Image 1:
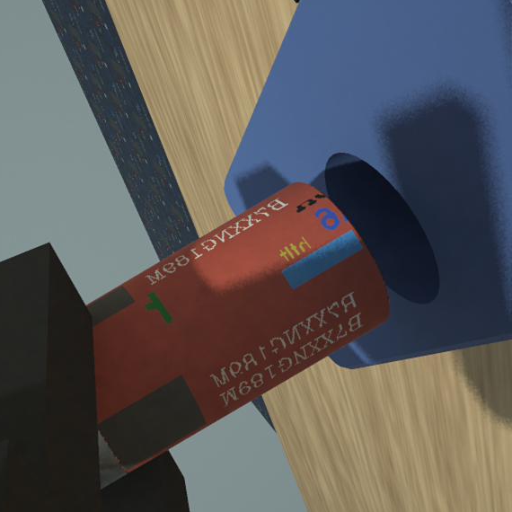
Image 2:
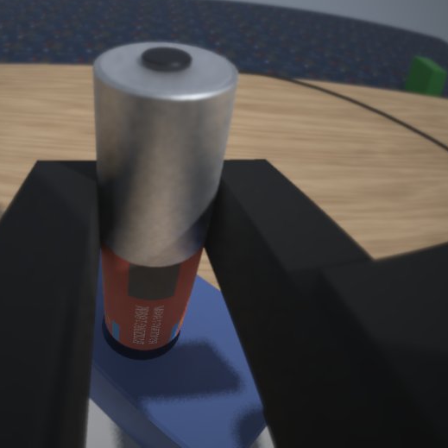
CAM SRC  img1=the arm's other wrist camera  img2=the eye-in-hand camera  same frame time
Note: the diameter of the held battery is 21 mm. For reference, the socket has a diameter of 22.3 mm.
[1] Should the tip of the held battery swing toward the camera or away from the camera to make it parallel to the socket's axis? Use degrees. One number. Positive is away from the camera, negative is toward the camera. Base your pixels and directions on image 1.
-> 0
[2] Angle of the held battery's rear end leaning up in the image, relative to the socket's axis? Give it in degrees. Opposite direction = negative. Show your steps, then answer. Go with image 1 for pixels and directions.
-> Tip at (337, 252)
30 mm back along its center line: (134, 371)
If it were straight, that would be at (134, 371)
The difference has a component of 0.2 px up in the image
At about 7.89 px/mm, that's 0.2 / 7.89 = 0.0 mm
Its rear end leans asin(0.0 / 30) = 0° that way
So: 0
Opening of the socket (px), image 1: (378, 229)
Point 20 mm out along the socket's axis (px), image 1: (243, 308)
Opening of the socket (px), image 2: (141, 325)
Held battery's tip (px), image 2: (143, 316)
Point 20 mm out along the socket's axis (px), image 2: (145, 288)
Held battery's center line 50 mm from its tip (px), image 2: (158, 173)
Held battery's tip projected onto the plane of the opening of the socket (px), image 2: (142, 325)
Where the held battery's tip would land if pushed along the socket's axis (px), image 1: (378, 227)
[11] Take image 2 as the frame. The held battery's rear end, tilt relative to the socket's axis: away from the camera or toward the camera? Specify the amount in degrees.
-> 0°
